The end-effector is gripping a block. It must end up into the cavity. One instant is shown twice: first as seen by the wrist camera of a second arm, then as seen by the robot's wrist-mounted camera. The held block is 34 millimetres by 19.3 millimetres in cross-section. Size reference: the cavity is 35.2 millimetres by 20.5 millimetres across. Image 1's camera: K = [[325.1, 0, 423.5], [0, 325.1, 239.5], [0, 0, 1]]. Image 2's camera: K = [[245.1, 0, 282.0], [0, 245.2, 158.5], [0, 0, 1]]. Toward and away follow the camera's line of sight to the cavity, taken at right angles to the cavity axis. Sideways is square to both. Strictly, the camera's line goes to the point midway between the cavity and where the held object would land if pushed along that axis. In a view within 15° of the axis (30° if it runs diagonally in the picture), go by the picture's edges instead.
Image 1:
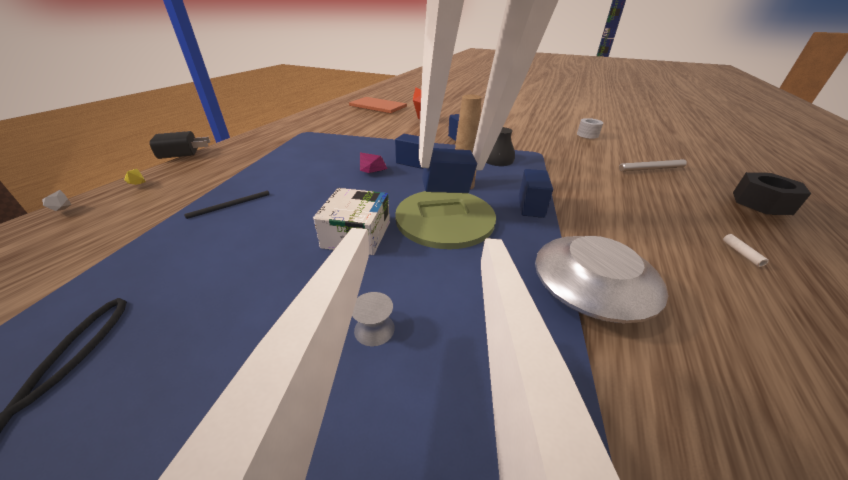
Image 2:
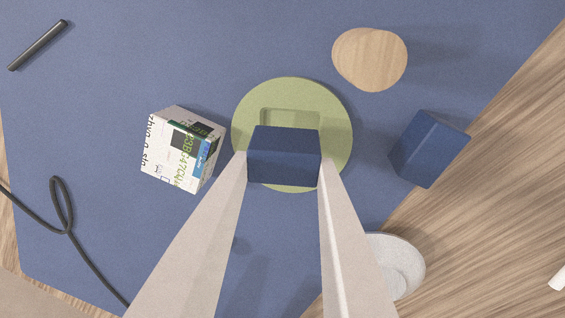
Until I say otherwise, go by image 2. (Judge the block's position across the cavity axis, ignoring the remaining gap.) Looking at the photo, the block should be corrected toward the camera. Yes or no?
Yes
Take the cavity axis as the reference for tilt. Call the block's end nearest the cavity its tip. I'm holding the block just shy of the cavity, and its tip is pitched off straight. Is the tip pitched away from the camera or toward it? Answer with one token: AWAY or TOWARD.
TOWARD
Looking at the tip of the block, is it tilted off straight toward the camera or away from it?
Toward
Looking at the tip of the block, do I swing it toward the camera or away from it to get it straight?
Away
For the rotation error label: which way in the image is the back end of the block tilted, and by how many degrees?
Right, 8.2°
